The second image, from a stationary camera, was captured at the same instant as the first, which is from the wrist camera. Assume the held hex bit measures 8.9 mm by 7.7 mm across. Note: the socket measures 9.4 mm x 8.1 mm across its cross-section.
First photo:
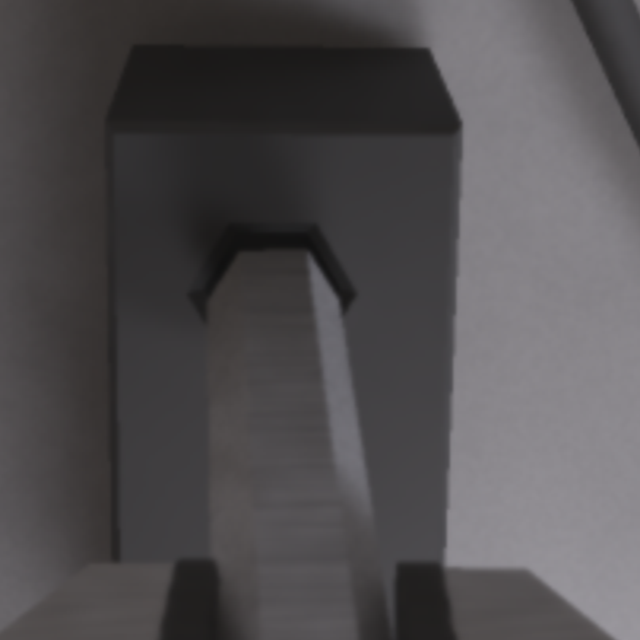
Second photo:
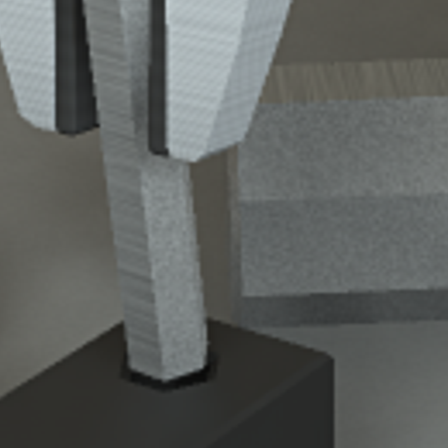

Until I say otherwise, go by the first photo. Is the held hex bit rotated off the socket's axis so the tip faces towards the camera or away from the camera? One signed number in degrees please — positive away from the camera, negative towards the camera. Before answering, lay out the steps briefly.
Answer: If it were straight, the held hex bit would be seen about 21° from end-on
It's seen about 30° from end-on
Its tail end leans 30 - 21 = 9° away from the camera, so its tip points towards the camera
=> -9
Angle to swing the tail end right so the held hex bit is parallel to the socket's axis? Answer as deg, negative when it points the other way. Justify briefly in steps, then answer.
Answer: Tip at [272, 297]
30 mm back along its center line: [297, 589]
If it were straight, that would be at [274, 511]
The difference has a component of 22.6 px right
At about 19.77 px/mm, that's 22.6 / 19.77 = 1.1 mm
Its tail end leans asin(1.1 / 30) = 2° that way, so its tip points left
=> -2
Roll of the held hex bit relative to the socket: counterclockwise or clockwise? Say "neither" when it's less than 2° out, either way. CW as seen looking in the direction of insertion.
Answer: neither
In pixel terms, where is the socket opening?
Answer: [272, 293]
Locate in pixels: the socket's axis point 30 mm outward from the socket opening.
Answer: [274, 504]
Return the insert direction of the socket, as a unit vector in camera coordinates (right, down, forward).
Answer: [-0.04, -0.26, 0.96]
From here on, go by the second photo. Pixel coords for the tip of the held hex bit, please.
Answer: [169, 359]
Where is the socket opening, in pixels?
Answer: [169, 365]
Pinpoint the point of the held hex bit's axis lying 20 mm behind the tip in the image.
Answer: [150, 198]
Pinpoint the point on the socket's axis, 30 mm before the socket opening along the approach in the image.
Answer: [158, 99]
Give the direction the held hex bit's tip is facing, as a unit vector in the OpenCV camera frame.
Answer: [0.08, 0.84, 0.53]
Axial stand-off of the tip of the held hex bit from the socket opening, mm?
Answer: 0.7 mm
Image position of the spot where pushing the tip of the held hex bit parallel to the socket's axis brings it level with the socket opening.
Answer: [170, 365]
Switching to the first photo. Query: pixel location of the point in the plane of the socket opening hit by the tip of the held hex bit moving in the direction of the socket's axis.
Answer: [272, 293]
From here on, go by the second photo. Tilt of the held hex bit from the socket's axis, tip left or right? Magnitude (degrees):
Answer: 4° right
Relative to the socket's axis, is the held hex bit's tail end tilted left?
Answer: yes
